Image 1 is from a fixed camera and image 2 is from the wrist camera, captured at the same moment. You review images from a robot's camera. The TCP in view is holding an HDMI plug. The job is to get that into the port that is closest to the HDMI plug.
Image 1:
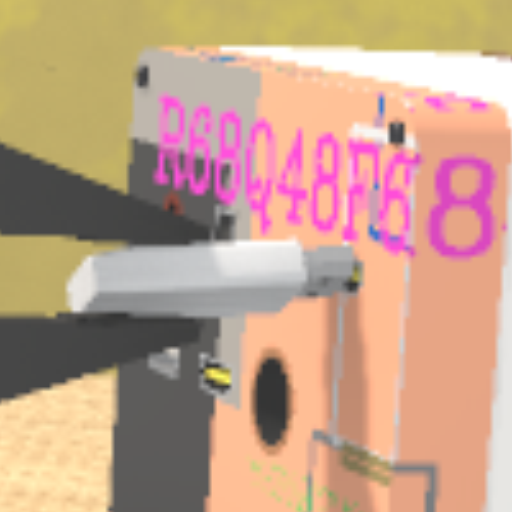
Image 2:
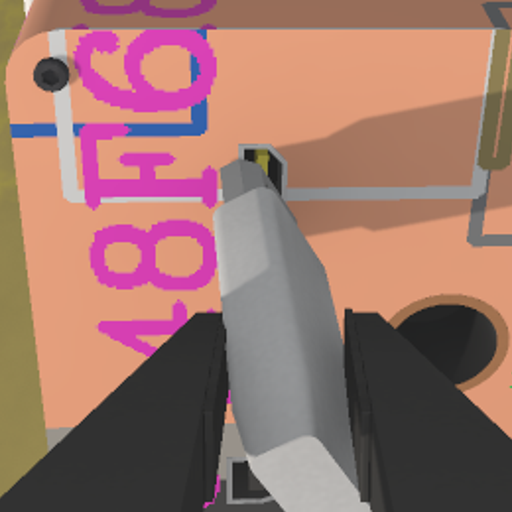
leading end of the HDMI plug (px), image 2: (262, 198)
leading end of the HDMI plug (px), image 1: (340, 273)
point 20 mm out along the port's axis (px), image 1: (229, 272)
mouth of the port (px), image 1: (343, 274)
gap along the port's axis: 0.4 mm
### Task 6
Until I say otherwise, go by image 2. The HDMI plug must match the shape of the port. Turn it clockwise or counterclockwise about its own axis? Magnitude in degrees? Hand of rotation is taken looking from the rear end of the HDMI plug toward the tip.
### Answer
clockwise, 29°
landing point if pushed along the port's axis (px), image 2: (262, 196)
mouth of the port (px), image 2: (262, 196)
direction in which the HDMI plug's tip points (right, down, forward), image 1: [0.95, -0.05, 0.29]
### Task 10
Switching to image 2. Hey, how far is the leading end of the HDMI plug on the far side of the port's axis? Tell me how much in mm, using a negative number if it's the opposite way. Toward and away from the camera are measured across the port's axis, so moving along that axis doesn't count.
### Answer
0.0
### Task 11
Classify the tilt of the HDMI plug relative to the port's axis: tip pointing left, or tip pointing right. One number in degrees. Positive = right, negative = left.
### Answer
-3
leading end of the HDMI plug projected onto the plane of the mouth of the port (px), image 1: (343, 273)
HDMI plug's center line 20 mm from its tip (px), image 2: (280, 304)
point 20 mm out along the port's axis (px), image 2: (269, 300)
